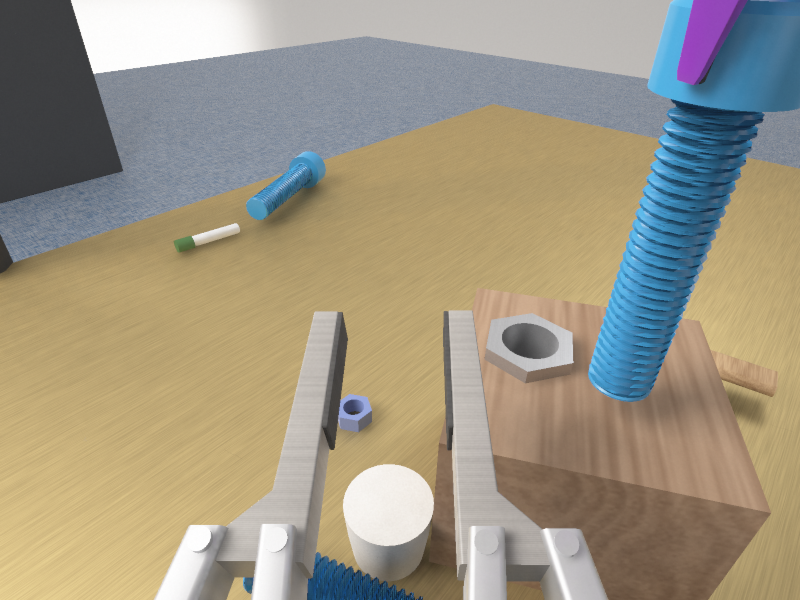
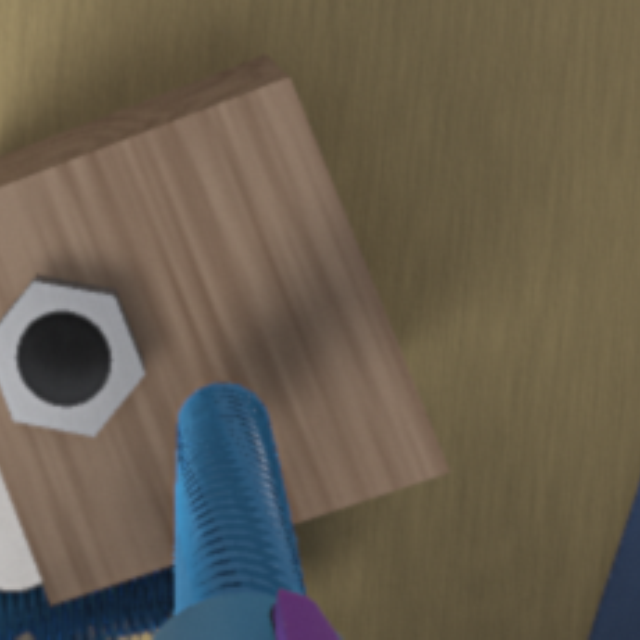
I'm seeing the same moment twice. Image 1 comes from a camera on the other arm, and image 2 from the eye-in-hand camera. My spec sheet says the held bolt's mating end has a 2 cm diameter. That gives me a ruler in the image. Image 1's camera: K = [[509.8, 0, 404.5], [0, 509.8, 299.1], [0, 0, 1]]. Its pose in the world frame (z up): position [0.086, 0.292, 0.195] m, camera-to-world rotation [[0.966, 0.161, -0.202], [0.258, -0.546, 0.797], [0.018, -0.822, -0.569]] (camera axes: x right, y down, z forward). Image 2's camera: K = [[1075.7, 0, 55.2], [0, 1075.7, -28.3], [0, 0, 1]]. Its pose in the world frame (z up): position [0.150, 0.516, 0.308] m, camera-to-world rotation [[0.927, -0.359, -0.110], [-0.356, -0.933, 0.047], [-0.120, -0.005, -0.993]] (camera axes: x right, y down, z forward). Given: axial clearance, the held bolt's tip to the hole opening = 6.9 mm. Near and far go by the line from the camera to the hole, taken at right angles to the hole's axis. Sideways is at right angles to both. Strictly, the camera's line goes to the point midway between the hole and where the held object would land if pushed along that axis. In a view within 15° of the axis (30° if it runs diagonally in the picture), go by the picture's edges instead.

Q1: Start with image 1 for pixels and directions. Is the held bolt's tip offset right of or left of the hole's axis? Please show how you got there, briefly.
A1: Tip at [618, 381], hole at [530, 340]
Gap along the axis ≈ 6.9 mm
Pushed straight in, it lands at [613, 396]
Its miss has a component of 94.6 px right
Scale that way ≈ 3.01 px/mm
Offset = 94.6 / 3.01 = 31.4 mm
=> Right
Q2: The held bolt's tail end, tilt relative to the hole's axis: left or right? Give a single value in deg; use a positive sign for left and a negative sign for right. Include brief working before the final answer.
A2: Tip at [618, 381]
50 mm back along its center line: [668, 243]
If it were straight, that would be at [667, 242]
The difference has a component of 1.0 px right
At about 4.16 px/mm, that's 1.0 / 4.16 = 0.2 mm
Its tail end leans asin(0.2 / 50) = 0° that way
=> 0
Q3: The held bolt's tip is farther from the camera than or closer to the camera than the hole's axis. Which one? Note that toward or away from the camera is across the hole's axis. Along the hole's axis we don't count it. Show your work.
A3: Image 1: tip at [618, 381], hole at [530, 340]
Image 2: tip at [224, 427], hole at [63, 358]
Let g be the gap along the axis, d the offset away from image 1's camera, and s the offset to the right in image 1
s ≈ 31.4 mm
In image 1 it looks -7.0 mm out along the axis: 0.79 g + 0.61 d - 0.06 s = -7.0
In image 2 it looks 2.0 mm out along the axis: 0.35 g - 0.82 d - 0.46 s = 2.0
Solving: g = 6.8 mm, d = -17.2 mm
=> Closer
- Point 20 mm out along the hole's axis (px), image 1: [539, 296]
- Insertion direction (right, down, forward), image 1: [-0.02, 0.82, 0.57]
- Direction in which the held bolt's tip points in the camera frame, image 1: [-0.02, 0.82, 0.57]
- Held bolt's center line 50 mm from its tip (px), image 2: [236, 556]
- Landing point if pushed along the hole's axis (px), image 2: [222, 414]
